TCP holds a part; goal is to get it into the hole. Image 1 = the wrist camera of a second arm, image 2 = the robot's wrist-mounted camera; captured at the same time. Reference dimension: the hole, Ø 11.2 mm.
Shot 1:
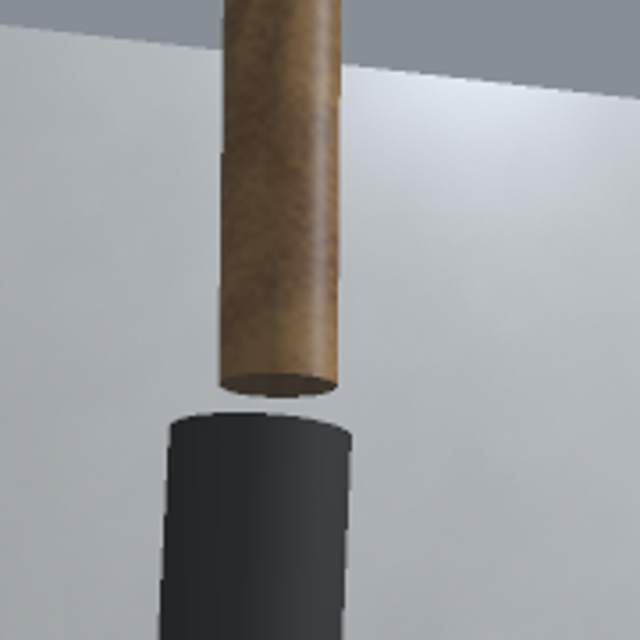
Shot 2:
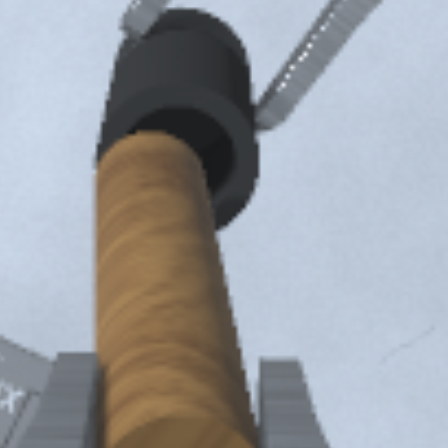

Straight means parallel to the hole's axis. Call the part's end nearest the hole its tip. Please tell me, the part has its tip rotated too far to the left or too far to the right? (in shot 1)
Too far to the right.
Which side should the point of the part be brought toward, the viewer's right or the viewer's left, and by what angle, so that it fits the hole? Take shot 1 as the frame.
The viewer's left, 2°
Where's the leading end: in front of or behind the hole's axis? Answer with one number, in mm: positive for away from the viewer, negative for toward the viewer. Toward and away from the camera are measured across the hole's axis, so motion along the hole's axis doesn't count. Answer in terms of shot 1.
2.4
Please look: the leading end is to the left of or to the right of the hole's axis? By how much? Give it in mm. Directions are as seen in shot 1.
1.3 mm right
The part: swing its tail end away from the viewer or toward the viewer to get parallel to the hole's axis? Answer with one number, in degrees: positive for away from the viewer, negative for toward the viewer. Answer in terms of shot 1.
1
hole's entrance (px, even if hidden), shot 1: (260, 432)
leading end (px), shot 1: (278, 385)
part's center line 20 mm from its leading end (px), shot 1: (280, 158)
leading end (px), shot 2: (150, 185)
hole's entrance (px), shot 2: (177, 163)
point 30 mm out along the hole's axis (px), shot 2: (173, 241)
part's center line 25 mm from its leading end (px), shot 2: (156, 253)
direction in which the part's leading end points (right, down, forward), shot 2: [-0.09, -0.23, 0.97]
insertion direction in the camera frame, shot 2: [-0.04, -0.23, 0.97]
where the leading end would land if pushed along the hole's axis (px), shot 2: (151, 174)
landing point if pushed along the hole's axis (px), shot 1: (275, 439)
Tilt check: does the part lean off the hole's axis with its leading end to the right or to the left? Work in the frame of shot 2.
left
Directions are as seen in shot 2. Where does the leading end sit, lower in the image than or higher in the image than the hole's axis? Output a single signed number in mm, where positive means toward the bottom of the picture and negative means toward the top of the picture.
1.1
